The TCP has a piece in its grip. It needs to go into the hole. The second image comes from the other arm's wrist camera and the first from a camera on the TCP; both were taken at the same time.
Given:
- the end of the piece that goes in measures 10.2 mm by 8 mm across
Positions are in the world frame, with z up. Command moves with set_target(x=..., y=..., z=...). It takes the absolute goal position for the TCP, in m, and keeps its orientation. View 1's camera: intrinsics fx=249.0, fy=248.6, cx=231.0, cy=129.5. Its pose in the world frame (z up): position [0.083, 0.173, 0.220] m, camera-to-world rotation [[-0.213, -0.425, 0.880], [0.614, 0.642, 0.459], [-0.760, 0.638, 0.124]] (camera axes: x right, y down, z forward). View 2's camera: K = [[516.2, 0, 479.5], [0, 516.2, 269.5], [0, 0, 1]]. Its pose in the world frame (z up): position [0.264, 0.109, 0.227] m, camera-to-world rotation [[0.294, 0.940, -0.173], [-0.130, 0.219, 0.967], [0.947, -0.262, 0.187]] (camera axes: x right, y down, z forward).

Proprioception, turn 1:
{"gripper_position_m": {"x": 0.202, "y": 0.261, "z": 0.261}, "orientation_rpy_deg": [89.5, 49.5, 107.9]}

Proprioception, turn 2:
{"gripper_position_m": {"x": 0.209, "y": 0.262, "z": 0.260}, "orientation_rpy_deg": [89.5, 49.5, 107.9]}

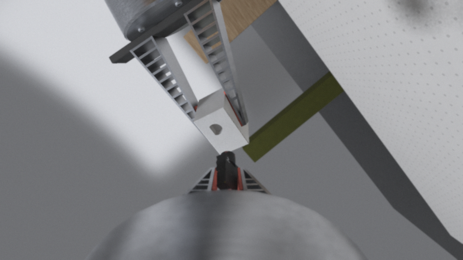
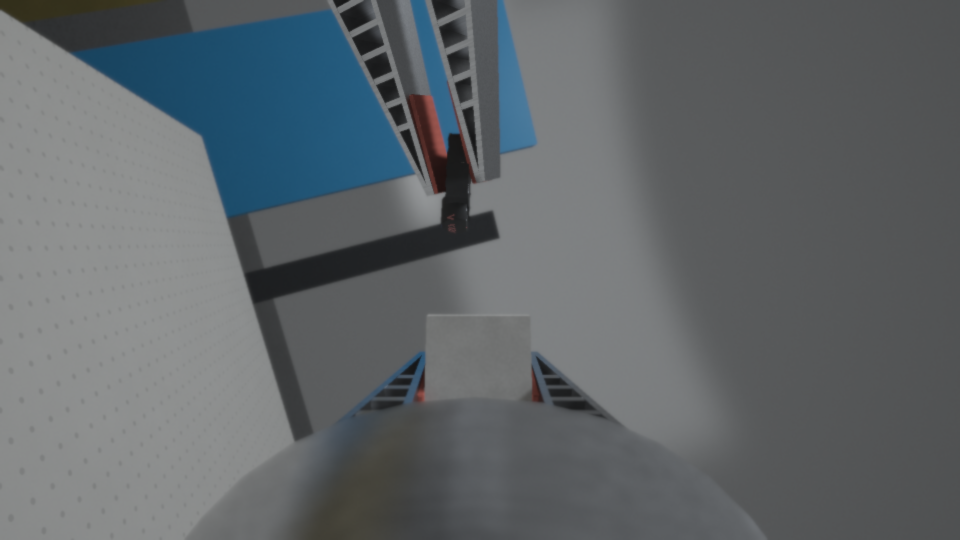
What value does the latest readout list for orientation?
[89.5, 49.5, 107.9]

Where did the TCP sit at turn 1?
{"x": 0.202, "y": 0.261, "z": 0.261}

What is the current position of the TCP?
{"x": 0.209, "y": 0.262, "z": 0.260}

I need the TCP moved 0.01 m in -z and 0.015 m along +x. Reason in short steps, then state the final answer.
Now at {"x": 0.209, "y": 0.262, "z": 0.260}
Move by {"x": 0.015, "y": 0.000, "z": -0.010}
x: 0.209 + 0.015 = 0.224
y: 0.262 + 0.000 = 0.262
z: 0.260 - 0.010 = 0.250
So: set_target(x=0.224, y=0.262, z=0.250)
